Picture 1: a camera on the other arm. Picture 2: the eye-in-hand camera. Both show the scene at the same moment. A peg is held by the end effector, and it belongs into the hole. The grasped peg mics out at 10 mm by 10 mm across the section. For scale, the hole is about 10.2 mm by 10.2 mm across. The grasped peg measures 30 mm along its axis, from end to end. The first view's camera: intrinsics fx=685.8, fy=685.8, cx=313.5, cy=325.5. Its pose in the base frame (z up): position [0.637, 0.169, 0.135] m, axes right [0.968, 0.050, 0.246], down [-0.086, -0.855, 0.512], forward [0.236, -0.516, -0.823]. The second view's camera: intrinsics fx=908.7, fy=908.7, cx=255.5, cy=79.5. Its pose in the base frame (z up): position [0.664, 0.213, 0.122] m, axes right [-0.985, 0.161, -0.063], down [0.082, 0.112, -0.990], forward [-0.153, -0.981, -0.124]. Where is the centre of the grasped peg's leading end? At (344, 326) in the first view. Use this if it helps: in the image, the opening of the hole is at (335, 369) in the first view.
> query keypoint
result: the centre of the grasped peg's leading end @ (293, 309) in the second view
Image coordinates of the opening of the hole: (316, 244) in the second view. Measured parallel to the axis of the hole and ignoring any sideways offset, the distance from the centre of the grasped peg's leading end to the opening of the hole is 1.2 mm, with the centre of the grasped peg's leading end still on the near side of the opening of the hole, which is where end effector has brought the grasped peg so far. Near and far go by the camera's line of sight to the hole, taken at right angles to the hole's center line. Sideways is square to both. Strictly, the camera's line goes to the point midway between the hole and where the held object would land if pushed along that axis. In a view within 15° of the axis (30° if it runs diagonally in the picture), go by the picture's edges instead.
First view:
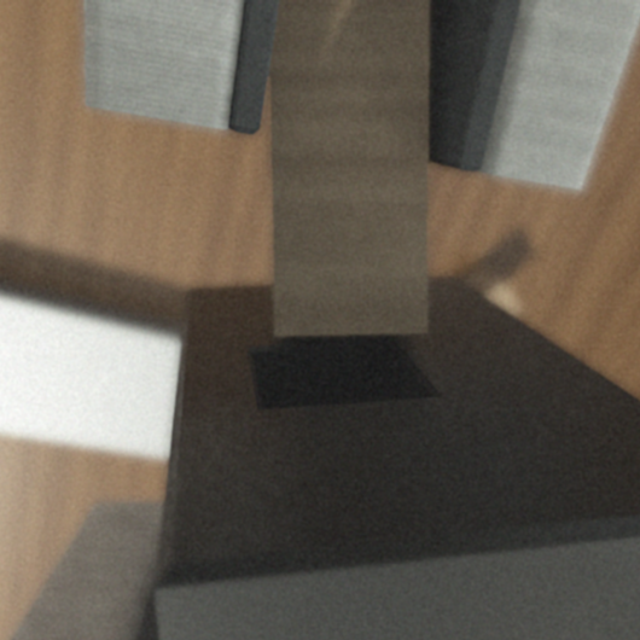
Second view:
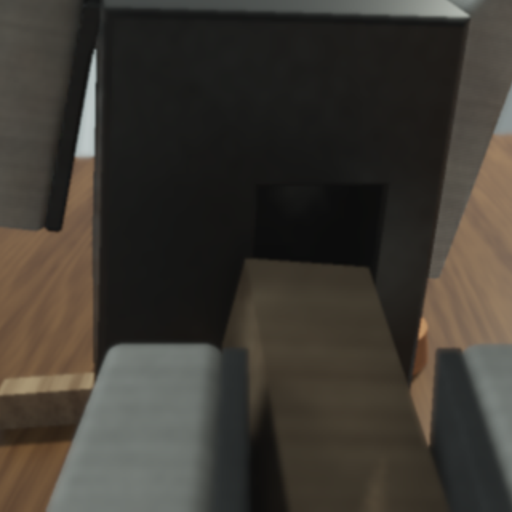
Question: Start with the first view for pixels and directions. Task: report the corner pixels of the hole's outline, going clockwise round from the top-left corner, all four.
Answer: (251, 347), (391, 339), (435, 394), (263, 407)
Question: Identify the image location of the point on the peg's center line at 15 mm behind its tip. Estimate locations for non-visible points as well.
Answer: (342, 111)
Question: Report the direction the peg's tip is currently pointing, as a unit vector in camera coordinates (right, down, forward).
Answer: [0.01, 0.99, 0.11]
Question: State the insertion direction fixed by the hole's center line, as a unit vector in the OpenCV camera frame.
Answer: [0.01, 0.95, 0.31]
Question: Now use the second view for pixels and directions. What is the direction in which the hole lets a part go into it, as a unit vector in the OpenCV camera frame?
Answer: [-0.17, -0.34, 0.92]
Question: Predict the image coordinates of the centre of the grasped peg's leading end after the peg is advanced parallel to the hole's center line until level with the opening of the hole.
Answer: (290, 301)
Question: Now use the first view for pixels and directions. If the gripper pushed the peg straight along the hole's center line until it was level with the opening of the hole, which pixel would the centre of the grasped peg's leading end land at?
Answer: (344, 341)
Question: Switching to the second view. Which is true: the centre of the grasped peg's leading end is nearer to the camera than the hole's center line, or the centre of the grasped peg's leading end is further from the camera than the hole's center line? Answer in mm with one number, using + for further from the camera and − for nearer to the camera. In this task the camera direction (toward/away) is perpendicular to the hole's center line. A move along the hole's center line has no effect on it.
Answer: +4.1
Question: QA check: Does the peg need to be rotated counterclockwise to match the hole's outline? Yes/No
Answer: Yes
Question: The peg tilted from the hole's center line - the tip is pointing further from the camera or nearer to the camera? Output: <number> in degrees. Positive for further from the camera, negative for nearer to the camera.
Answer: -10
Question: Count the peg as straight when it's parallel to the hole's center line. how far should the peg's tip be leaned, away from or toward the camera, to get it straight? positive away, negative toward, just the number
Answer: +10°
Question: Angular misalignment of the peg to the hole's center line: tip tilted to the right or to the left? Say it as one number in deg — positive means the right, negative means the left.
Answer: +6
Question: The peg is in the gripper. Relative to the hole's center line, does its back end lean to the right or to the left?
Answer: left
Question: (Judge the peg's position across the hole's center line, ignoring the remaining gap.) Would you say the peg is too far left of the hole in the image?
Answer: Yes
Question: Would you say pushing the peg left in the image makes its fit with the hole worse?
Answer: Yes
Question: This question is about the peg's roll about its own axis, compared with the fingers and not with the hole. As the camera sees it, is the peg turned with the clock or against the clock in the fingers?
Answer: with
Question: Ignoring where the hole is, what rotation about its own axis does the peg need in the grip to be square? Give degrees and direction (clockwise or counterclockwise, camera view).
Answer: 13° counterclockwise
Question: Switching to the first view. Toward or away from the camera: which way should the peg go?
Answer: Toward the camera
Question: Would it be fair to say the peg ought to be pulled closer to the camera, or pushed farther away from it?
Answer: pulled
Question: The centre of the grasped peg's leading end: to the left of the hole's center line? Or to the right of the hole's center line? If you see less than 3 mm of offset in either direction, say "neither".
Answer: neither
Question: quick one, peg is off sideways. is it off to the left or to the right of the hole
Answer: to the right
